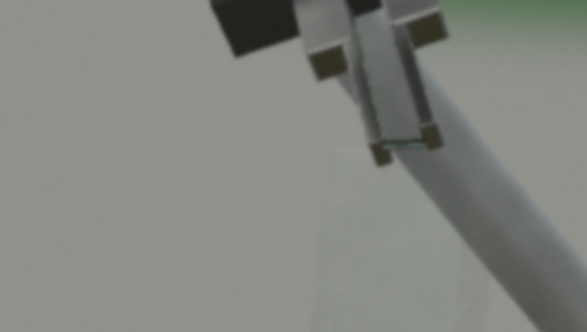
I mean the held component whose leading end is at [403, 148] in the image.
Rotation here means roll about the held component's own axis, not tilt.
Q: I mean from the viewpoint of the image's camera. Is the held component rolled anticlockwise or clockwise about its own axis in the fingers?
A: Clockwise
